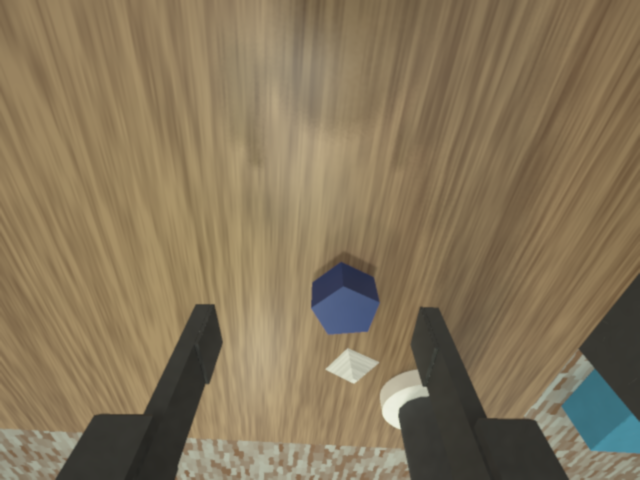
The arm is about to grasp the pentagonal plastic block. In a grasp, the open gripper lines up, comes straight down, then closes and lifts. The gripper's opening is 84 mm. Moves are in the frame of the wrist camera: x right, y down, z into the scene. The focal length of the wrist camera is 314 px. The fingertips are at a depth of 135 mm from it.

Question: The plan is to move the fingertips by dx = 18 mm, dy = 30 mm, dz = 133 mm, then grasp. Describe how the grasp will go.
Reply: It's held firmly, and lifts cleanly.

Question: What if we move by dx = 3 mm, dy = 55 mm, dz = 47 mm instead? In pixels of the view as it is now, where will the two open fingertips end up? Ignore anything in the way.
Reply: (250, 397) and (395, 398)

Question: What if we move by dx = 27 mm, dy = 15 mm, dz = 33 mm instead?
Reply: (290, 334) and (447, 336)

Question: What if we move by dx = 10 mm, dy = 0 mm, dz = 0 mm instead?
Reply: (243, 323) and (438, 326)

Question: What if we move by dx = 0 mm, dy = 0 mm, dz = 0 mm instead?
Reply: (219, 323) and (415, 326)

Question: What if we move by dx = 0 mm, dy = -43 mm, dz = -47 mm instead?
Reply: (165, 213) and (465, 218)

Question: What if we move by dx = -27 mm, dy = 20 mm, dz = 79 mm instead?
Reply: (217, 322) and (340, 323)

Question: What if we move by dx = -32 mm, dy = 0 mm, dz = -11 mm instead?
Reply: (129, 331) and (341, 333)

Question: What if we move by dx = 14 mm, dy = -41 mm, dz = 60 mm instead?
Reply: (273, 231) and (408, 233)
